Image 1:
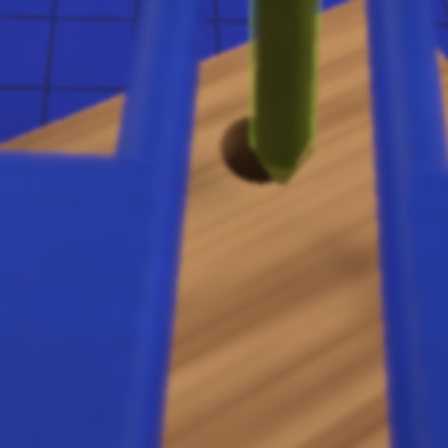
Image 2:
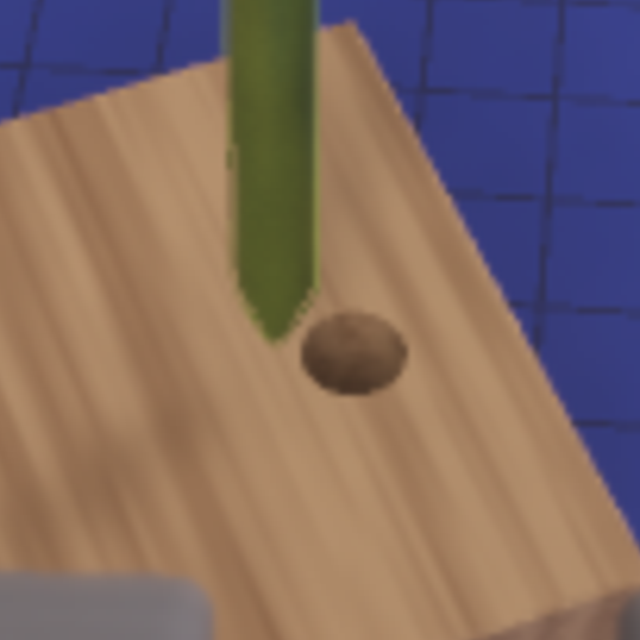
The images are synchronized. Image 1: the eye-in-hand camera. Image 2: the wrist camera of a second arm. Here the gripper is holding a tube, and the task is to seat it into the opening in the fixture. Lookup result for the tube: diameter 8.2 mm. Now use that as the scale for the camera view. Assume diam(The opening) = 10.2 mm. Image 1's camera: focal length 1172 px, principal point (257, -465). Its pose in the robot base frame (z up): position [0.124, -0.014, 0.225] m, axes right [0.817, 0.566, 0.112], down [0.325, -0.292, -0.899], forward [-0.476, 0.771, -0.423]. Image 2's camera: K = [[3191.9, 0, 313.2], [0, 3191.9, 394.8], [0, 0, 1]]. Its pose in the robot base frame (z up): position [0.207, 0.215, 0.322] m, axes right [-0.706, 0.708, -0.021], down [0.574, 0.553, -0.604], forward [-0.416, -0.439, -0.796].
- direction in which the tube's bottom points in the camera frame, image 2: [0.00, 0.68, 0.73]
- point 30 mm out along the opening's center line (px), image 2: (349, 141)
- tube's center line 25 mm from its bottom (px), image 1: (285, 35)
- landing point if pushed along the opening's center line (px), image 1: (278, 198)
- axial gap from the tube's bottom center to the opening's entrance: 3.9 mm
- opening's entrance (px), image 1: (257, 149)
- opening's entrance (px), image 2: (353, 353)
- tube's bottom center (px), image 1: (281, 177)
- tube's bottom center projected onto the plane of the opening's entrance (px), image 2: (277, 366)
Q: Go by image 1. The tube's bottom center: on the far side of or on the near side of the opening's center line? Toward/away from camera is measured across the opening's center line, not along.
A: near side
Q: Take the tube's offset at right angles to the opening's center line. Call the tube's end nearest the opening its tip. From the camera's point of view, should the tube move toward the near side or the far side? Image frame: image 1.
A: Toward the far side.
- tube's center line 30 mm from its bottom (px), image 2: (272, 98)
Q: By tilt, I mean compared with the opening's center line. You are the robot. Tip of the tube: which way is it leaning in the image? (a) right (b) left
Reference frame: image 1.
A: a
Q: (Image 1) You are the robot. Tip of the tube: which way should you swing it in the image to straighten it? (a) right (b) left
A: b
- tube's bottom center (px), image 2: (276, 340)
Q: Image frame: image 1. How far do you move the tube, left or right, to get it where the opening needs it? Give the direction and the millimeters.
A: 3.7 mm left
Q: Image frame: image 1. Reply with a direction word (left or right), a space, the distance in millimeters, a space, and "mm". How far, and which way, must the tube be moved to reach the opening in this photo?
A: left 3.7 mm
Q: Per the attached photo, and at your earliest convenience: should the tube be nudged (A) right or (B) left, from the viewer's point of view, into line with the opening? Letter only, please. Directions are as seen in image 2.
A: A
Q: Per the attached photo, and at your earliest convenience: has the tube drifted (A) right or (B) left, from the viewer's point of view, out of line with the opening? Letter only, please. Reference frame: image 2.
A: B
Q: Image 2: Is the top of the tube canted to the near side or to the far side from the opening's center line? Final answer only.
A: far side
